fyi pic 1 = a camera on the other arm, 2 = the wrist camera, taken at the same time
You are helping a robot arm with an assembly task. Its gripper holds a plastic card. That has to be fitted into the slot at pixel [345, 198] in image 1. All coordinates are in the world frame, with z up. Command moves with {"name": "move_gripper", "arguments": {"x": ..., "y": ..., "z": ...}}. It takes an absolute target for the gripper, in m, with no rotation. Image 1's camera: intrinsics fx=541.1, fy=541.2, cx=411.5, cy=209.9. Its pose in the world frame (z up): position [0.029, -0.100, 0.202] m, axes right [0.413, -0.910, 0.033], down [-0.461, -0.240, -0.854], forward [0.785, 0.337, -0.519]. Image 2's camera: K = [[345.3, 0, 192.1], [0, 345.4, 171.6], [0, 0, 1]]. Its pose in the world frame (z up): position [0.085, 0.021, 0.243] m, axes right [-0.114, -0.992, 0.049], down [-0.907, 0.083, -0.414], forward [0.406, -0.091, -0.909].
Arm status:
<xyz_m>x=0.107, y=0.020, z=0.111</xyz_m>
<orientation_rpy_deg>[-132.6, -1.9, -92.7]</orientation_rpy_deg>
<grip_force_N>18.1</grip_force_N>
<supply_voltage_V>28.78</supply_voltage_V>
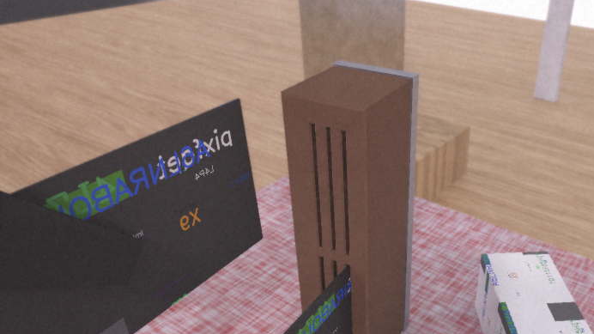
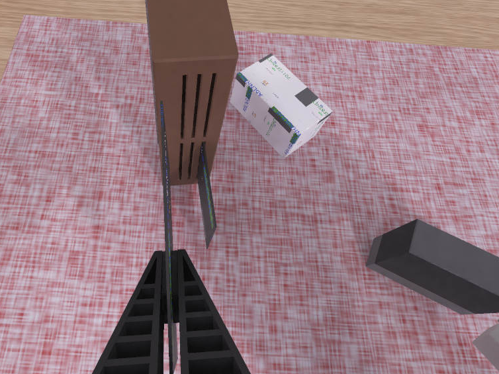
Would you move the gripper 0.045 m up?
{"name": "move_gripper", "arguments": {"x": 0.107, "y": 0.020, "z": 0.156}}
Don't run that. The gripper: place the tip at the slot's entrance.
{"name": "move_gripper", "arguments": {"x": 0.130, "y": -0.003, "z": 0.095}}
